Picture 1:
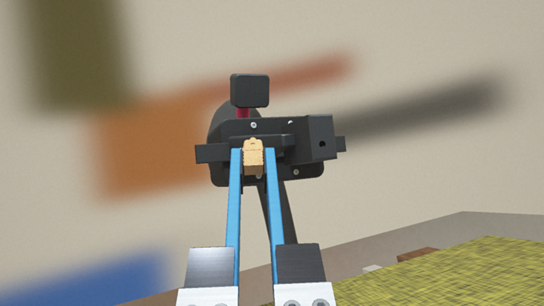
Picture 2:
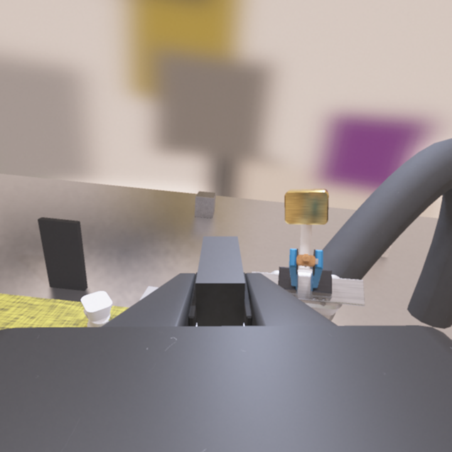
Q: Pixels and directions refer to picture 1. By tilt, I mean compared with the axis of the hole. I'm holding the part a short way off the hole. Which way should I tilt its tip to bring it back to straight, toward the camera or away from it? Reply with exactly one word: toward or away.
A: toward
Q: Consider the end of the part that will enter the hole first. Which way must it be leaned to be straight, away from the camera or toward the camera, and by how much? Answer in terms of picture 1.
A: Toward the camera, 25°
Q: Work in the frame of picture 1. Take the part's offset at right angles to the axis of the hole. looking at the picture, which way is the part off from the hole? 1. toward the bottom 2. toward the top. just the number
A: 2
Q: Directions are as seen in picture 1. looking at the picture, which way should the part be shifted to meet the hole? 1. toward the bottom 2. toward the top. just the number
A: 1
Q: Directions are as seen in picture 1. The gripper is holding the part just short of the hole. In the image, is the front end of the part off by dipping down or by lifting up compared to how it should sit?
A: up
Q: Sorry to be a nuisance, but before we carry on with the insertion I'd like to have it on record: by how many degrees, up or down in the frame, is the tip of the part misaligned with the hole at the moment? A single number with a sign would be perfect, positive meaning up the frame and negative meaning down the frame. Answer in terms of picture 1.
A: +23°
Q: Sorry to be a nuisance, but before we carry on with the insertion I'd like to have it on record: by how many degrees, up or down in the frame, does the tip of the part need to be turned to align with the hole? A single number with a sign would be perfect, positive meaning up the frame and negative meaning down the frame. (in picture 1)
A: -23°
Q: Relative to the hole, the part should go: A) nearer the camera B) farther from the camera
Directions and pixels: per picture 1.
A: B
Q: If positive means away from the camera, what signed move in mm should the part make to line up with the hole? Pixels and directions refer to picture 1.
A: +42.1 mm
